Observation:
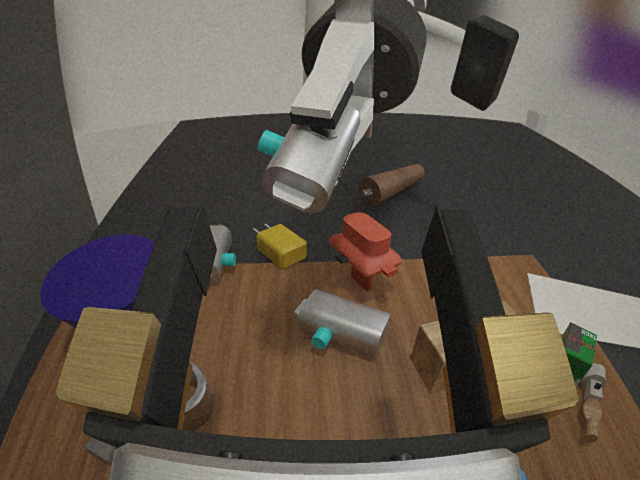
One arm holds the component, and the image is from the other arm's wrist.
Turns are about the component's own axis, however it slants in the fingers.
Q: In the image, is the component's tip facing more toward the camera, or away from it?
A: Toward
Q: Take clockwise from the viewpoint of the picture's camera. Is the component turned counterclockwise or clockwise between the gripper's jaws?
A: Clockwise
